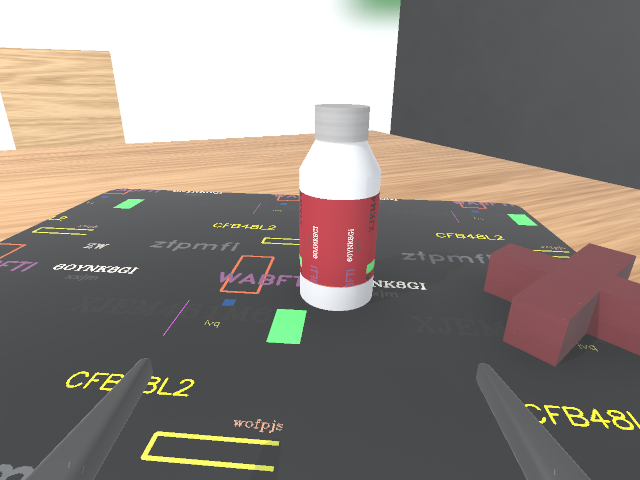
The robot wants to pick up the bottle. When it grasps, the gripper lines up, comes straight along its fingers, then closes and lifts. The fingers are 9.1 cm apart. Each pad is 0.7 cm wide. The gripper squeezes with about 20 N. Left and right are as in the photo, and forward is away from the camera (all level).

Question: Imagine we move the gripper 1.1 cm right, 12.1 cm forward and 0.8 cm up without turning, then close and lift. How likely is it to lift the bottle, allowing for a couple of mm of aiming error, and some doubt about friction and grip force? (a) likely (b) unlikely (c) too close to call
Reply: a

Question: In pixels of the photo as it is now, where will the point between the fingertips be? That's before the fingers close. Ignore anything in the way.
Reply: [337, 207]

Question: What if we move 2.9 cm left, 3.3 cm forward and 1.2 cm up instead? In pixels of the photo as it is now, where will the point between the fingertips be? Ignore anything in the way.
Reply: [231, 272]

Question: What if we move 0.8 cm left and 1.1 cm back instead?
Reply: [281, 398]

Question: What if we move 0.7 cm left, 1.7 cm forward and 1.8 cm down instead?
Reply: [292, 375]

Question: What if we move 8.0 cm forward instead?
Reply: [316, 250]
